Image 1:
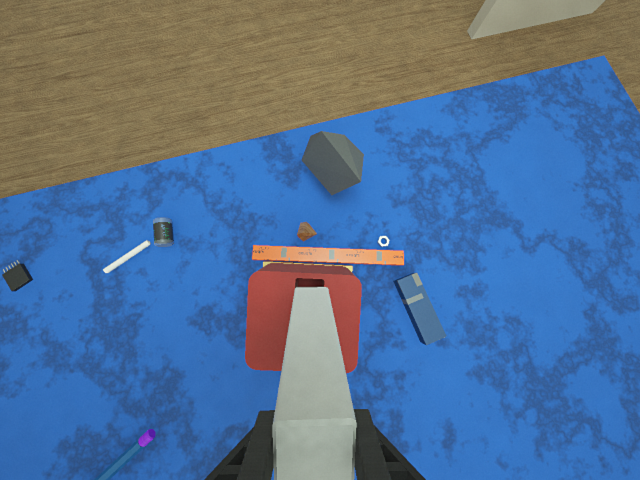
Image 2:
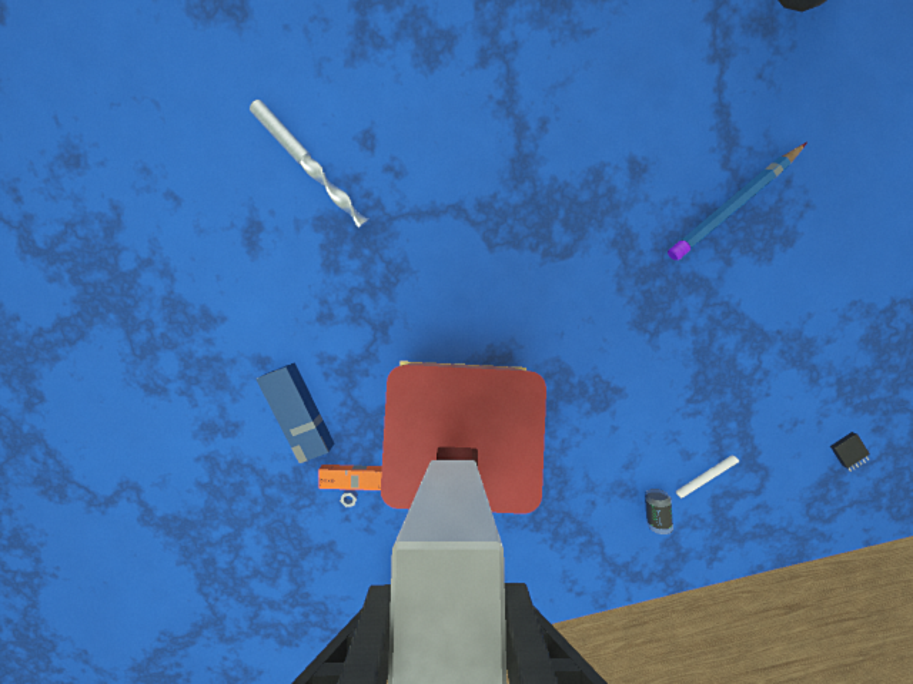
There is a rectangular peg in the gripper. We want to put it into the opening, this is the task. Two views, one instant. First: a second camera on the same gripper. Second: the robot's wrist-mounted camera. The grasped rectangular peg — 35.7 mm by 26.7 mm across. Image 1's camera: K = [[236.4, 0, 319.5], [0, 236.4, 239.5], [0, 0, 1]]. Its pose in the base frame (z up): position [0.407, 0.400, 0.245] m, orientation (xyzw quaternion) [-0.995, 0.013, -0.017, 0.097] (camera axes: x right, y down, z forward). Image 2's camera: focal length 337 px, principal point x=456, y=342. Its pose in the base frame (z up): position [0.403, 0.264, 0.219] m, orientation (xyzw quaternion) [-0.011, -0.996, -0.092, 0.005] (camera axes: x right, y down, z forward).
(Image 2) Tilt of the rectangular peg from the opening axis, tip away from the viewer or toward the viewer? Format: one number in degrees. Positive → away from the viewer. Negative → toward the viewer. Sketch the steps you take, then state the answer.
Tip at x=452, y=492
50 mm back along its center line: x=451, y=524
If it were straight, that would be at x=454, y=541
The difference has a component of 17.3 px toward the viewer
At about 2.41 px/mm, that's 17.3 / 2.41 = 7.2 mm
Its back end leans asin(7.2 / 50) = 8° that way, so its tip points away from the viewer
Final answer: +8
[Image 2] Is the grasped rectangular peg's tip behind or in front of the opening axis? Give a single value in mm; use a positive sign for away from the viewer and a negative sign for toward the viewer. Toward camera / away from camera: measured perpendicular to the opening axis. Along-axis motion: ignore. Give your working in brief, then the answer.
Image 2: tip at x=452, y=492, opening at x=456, y=475
Image 1: tip at x=311, y=307, opening at x=309, y=297
Let g be the gap along the axis, d the offset away from image 2's camera, and s the offset to the right in image 2
s ≈ -2.7 mm
In image 2 it looks 9.2 mm out along the axis: 0.34 g + 0.94 d + 0.02 s = 9.2
In image 1 it looks 7.6 mm out along the axis: 0.26 g - 0.95 d + 0.14 s = 7.6
Solving: g = 28.7 mm, d = -0.5 mm
Final answer: -0.5
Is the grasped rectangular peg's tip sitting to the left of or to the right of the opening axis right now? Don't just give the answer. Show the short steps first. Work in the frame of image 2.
Tip at x=452, y=492, opening at x=456, y=475
Gap along the axis ≈ 28.7 mm
Pushed straight in, it lands at x=452, y=474
Its miss has a component of 4.2 px to the left
Scale that way ≈ 1.53 px/mm
Offset = 4.2 / 1.53 = 2.7 mm
Final answer: Left
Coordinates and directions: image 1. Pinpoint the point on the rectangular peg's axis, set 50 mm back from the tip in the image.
x=312, y=345
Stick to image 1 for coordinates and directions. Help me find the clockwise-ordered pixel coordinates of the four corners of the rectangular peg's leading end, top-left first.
x=296, y=288, x=326, y=288, x=326, y=326, x=296, y=326
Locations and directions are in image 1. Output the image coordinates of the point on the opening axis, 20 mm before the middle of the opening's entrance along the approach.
x=308, y=304
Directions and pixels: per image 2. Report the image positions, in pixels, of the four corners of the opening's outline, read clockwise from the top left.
x=437, y=446, x=478, y=448, x=475, y=503, x=434, y=502
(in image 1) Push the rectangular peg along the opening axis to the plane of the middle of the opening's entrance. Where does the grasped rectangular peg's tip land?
x=311, y=298
